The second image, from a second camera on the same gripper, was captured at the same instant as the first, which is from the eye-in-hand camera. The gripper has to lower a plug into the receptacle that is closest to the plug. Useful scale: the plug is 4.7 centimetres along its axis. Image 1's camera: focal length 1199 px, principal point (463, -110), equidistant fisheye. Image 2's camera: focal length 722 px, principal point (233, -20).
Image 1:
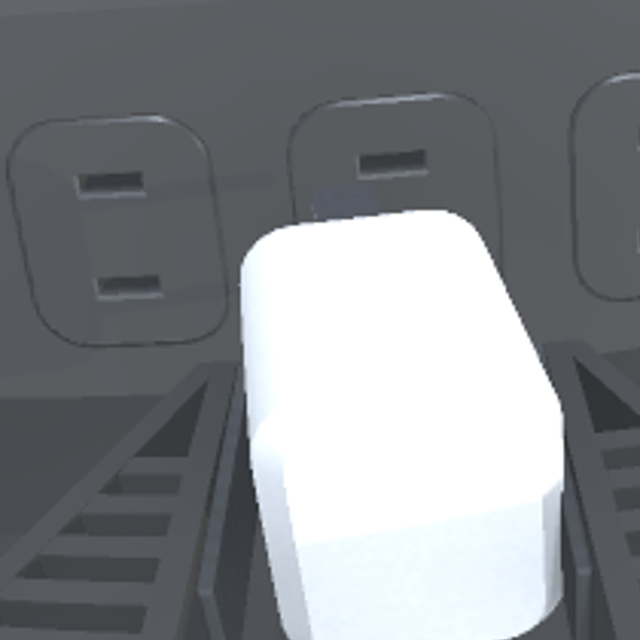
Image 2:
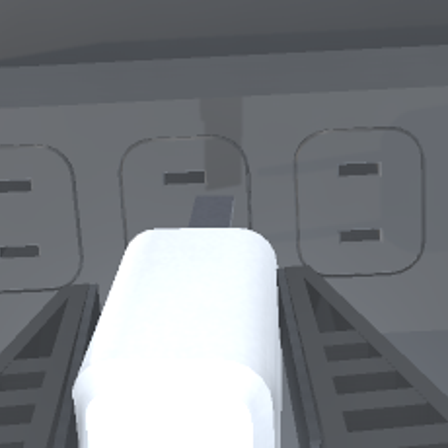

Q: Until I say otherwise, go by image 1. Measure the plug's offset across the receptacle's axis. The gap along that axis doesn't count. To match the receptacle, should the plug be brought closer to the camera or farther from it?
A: Farther

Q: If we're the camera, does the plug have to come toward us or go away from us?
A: away from us

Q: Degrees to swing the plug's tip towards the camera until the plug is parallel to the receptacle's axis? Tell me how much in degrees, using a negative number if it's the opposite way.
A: 0

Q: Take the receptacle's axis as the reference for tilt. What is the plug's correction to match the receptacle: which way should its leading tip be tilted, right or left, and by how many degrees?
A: Right, 4 degrees

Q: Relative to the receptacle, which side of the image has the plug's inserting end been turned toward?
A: Left
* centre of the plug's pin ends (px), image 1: (347, 245)
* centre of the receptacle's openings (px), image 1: (397, 217)
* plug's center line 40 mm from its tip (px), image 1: (406, 485)
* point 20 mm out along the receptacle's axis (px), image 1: (412, 311)
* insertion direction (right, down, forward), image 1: [-0.12, -0.19, 0.97]
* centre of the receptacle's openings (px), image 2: (186, 212)
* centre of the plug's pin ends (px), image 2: (217, 233)
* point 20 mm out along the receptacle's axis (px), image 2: (177, 281)
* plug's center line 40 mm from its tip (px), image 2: (183, 427)
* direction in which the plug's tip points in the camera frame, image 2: [0.08, -0.21, 0.98]
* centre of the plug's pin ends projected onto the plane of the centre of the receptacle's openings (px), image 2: (218, 213)
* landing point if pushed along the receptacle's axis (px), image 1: (345, 217)

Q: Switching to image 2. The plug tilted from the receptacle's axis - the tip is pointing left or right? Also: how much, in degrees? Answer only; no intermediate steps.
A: right, 4°
